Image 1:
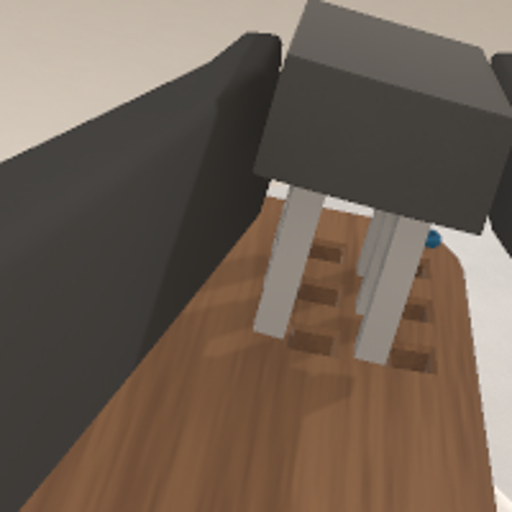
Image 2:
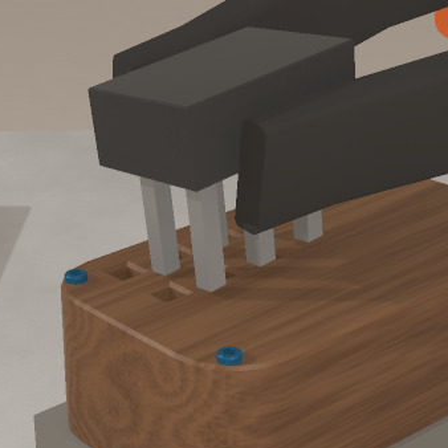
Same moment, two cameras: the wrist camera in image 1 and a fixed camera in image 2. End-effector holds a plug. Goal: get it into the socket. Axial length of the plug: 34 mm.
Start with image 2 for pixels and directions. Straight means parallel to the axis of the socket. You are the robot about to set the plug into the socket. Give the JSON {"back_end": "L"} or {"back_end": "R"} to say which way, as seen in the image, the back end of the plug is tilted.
{"back_end": "L"}
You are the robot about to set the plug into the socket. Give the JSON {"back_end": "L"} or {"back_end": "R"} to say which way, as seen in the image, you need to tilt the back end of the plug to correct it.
{"back_end": "R"}
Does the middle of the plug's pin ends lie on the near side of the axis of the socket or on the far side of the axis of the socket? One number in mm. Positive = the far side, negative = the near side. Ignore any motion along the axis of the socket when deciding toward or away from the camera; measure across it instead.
-0.5
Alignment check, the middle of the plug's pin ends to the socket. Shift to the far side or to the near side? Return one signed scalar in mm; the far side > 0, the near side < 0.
0.5
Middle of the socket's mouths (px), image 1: (365, 300)
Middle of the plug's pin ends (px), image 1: (323, 298)
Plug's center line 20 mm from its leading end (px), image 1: (366, 158)
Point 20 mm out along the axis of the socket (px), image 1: (394, 167)
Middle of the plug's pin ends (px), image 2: (237, 253)
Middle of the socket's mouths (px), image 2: (195, 261)
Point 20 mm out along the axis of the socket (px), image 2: (198, 155)
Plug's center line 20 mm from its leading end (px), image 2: (227, 146)
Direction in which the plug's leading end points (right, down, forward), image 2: [0.17, 0.83, 0.54]
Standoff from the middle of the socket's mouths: 2.0 mm
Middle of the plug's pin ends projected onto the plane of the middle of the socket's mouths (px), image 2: (237, 263)
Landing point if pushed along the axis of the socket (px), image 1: (321, 311)
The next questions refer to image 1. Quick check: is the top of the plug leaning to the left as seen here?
No.
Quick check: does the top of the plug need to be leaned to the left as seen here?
Yes.
